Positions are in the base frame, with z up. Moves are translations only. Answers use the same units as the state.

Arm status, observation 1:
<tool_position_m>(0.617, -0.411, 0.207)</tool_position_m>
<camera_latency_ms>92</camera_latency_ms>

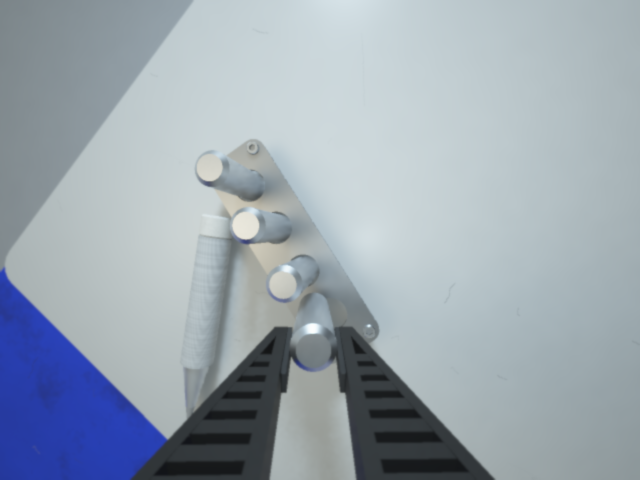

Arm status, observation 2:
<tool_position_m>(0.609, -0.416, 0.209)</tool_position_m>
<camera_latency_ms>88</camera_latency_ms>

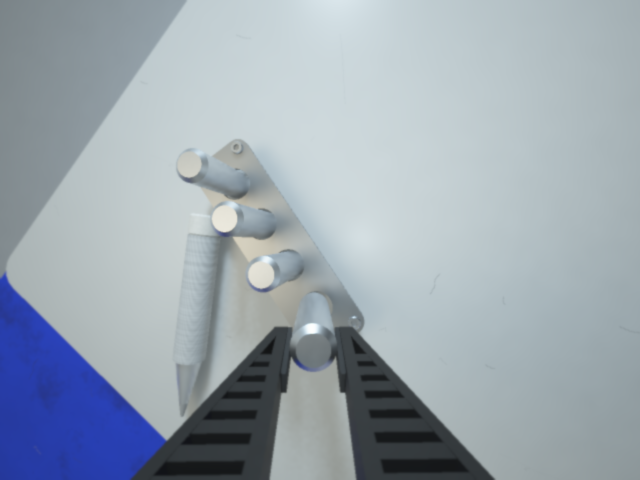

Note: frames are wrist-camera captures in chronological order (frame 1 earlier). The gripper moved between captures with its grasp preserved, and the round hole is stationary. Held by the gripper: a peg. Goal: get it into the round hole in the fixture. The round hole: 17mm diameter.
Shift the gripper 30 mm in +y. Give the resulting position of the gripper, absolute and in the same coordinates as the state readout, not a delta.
(0.609, -0.386, 0.209)
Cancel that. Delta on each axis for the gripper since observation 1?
(-0.008, -0.005, 0.002)
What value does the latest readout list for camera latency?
88 ms
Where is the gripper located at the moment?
(0.609, -0.416, 0.209)
